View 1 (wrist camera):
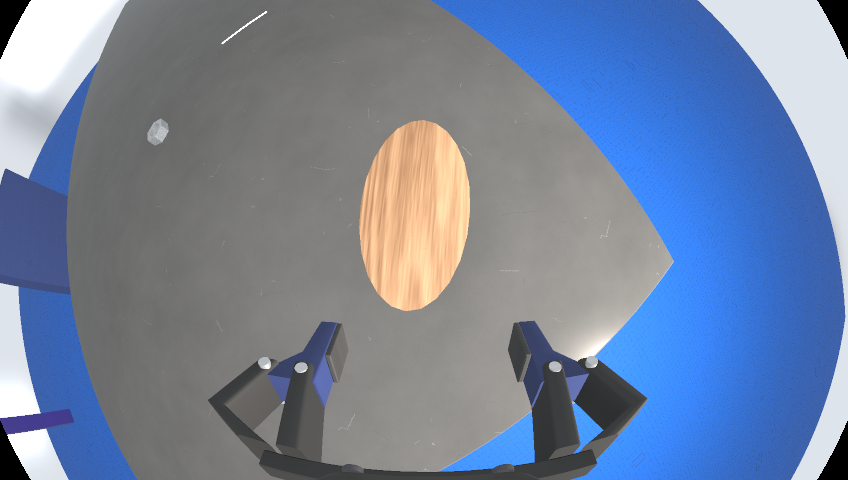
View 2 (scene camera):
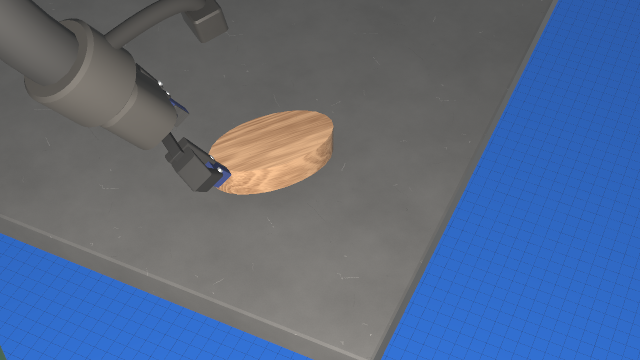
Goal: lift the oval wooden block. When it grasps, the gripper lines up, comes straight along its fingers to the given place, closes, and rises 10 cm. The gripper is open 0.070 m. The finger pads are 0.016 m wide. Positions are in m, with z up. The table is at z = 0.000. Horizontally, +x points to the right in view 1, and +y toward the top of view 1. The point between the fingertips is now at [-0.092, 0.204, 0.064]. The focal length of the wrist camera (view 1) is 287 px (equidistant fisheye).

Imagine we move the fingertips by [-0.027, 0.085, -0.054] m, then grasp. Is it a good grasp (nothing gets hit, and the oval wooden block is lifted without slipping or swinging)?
No.

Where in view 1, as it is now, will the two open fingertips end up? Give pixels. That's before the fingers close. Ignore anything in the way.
[335, 193] and [440, 191]

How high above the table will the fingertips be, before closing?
0.010 m
